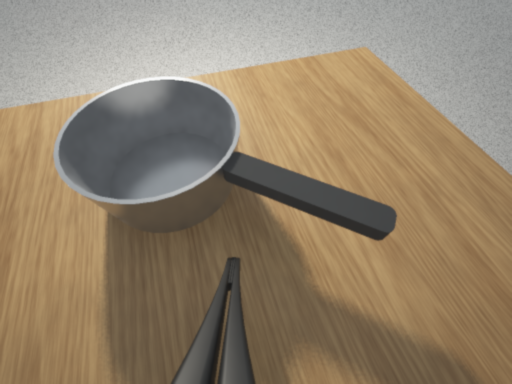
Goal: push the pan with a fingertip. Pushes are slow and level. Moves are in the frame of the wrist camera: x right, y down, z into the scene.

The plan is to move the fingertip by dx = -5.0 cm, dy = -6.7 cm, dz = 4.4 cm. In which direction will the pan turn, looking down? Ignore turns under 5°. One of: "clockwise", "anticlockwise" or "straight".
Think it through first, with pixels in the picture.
The push goes from (234, 260) to (182, 172).
In the picture, it goes mostly up.
The center of mass is at (172, 162). Projected to the push's height, it's at (169, 155).
The push's line passes through the center of mass.
Pushing up, through the center of mass, slides it with almost no turn.
Answer: straight

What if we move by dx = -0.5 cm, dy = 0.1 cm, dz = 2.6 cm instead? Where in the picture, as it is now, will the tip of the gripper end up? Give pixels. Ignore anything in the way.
(230, 252)

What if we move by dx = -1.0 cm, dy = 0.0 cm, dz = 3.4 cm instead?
(225, 249)
